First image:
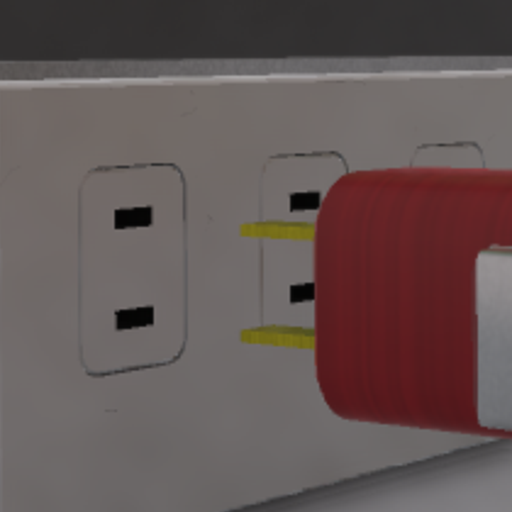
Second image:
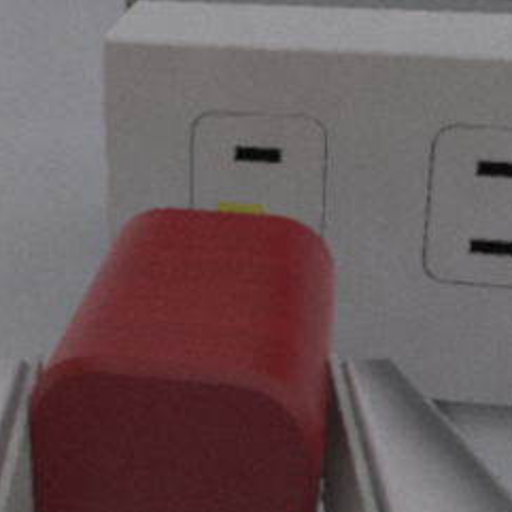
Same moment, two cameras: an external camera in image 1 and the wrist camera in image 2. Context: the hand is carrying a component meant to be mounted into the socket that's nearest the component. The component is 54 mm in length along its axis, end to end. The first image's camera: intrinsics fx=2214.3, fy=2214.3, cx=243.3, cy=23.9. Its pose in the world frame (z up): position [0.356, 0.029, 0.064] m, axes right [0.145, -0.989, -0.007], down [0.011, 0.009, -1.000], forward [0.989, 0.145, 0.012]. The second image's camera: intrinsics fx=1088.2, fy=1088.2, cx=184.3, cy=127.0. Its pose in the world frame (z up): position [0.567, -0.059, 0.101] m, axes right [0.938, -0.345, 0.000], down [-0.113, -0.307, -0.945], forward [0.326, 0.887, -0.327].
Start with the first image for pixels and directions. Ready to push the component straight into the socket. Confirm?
Yes. It's lined up and straight, so guide it straight in.
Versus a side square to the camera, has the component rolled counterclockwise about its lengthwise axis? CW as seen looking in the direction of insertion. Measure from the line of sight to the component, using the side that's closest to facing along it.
yes
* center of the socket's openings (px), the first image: (134, 267)
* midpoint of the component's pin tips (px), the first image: (254, 280)
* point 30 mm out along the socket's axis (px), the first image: (324, 281)
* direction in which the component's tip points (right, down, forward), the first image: [-0.78, 0.01, 0.62]
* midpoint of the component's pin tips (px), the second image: (240, 249)
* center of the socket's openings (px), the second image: (257, 193)
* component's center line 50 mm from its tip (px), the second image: (176, 471)
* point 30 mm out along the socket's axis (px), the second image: (231, 280)
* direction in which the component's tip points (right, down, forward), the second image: [0.17, -0.32, 0.93]
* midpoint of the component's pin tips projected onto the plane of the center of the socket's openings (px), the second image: (256, 195)
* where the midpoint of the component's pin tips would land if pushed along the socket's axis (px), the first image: (133, 271)
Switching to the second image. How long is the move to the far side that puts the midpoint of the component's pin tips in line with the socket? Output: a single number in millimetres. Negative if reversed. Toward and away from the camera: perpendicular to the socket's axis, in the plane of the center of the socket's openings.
0
